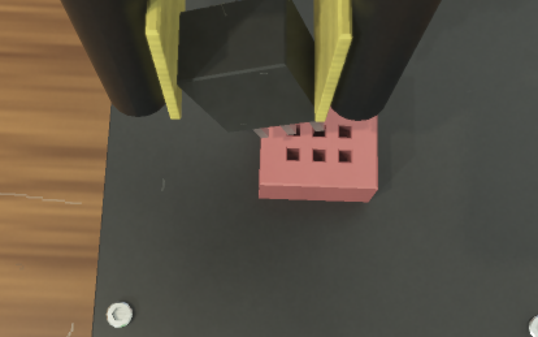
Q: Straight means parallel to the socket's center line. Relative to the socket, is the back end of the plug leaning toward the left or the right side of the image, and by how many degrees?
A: Toward the left side, 21 degrees

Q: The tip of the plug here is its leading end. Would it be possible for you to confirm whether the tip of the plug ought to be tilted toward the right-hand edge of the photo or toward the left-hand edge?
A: It ought to be tilted toward the left-hand edge.

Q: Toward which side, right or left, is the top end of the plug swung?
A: left

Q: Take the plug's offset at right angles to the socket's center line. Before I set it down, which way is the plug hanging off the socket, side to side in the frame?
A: Left

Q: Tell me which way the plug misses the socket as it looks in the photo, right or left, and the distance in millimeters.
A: Left, 6 millimeters
